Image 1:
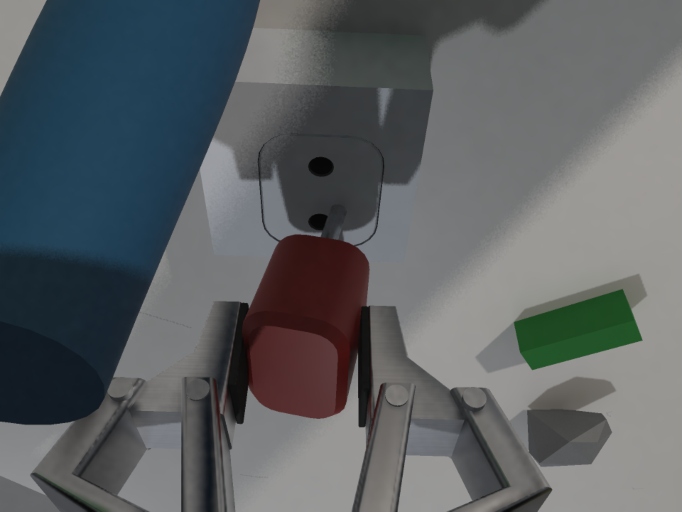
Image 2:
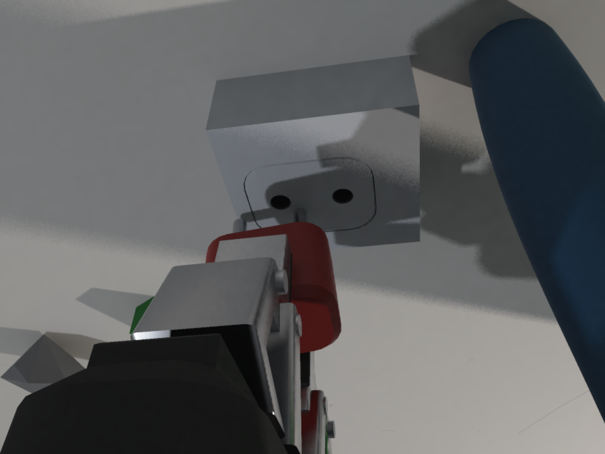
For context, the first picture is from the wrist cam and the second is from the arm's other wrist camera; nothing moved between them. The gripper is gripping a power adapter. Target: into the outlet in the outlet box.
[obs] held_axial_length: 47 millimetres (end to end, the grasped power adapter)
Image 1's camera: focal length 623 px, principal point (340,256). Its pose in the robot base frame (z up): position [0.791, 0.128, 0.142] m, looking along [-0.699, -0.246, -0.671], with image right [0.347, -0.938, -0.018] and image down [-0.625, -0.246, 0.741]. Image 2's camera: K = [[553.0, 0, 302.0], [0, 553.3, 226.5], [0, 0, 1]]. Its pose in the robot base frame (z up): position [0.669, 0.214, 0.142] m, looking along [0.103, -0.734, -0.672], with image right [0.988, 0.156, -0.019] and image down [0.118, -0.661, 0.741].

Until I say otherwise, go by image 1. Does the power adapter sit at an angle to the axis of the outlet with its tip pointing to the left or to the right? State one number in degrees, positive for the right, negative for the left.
10.6
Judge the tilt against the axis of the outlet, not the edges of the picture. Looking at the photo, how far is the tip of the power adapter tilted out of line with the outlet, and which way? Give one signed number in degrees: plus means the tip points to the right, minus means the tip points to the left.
10.6°
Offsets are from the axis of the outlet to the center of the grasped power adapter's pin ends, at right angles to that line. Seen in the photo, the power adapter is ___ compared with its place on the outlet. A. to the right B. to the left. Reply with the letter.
A
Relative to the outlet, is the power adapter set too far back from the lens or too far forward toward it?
Too far back from the lens, 14 mm.
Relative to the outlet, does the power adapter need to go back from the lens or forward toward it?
Forward toward the lens, 14 mm.
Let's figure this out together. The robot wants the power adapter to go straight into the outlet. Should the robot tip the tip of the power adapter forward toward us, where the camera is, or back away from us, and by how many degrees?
Forward toward us, 5.7 degrees.
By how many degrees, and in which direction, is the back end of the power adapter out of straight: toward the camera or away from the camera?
5.7°, toward the camera
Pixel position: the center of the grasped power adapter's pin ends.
(337,237)
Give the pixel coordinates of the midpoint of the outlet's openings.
(320,195)
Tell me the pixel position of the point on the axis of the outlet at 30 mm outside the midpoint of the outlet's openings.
(315,286)
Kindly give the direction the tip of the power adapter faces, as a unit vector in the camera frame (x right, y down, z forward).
[0.20, -0.65, 0.73]
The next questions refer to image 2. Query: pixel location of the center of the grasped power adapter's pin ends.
(270,218)
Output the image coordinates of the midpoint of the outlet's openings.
(311,199)
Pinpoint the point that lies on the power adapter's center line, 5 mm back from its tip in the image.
(270,227)
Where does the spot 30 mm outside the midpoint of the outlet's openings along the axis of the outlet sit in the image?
(310,279)
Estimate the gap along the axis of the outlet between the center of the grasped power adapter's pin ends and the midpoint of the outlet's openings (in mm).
1
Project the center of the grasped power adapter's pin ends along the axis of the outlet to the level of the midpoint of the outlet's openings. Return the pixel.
(270,214)
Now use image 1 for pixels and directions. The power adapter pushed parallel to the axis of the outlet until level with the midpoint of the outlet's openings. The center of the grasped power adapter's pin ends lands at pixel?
(337,233)
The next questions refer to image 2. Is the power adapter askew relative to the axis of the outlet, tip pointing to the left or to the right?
left
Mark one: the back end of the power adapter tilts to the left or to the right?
right
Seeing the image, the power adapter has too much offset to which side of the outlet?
The left
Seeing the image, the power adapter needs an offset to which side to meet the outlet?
The right
